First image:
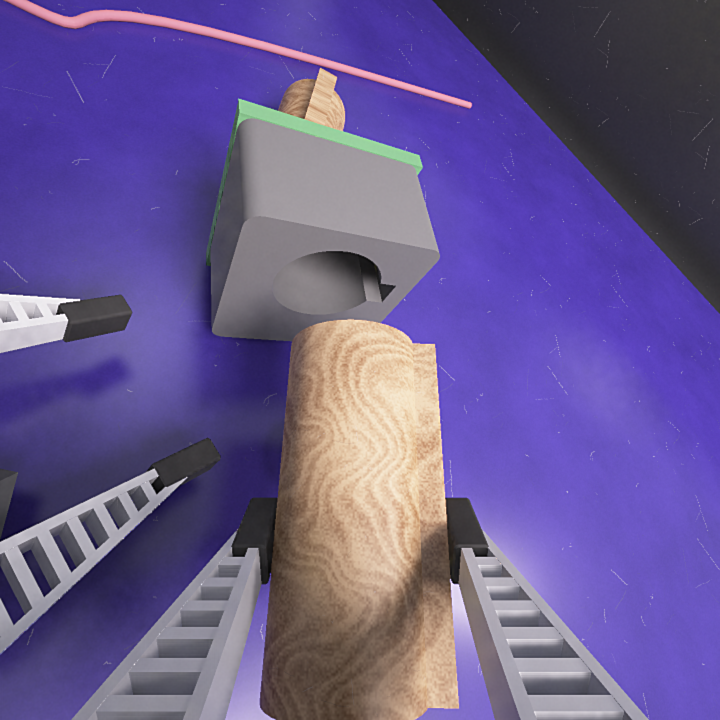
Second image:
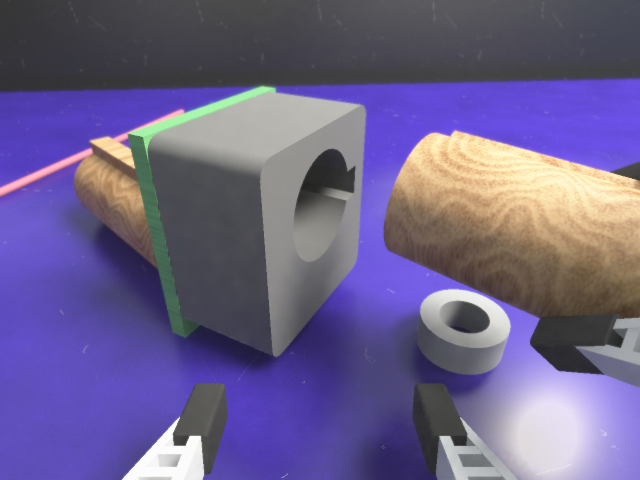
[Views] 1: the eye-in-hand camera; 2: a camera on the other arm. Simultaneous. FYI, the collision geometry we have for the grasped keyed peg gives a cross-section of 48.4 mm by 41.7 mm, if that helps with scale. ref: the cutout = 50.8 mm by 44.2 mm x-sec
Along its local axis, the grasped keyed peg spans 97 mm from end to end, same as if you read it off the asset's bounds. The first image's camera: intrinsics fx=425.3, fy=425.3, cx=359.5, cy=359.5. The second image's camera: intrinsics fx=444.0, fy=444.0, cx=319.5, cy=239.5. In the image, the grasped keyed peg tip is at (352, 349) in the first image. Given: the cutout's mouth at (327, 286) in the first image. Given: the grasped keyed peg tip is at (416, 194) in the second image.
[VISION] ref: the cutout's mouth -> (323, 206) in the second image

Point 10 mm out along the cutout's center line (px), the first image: (330, 307)
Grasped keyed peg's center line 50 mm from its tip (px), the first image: (348, 501)
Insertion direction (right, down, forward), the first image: [-0.15, -0.90, 0.40]
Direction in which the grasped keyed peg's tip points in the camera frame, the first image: [0.01, -0.91, 0.41]
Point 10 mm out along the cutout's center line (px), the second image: (346, 212)
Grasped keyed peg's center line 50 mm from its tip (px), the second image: (577, 253)
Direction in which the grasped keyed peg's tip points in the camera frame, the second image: [-0.79, -0.37, 0.48]
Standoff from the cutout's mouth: 35.5 mm
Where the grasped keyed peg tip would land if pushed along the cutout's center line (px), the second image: (322, 174)
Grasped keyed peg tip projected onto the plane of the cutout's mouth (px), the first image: (338, 265)
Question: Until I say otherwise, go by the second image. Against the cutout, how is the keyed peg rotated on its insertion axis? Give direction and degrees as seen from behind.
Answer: Anticlockwise 25°
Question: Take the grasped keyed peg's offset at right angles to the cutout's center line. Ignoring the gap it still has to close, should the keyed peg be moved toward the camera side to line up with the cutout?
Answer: No
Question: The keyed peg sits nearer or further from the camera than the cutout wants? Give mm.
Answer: Nearer, 7.1 mm.
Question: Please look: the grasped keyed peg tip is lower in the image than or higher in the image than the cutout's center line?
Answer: Higher
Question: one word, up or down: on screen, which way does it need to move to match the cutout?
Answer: down
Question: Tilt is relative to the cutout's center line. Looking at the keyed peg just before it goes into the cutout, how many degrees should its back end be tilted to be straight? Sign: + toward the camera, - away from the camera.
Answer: -6°
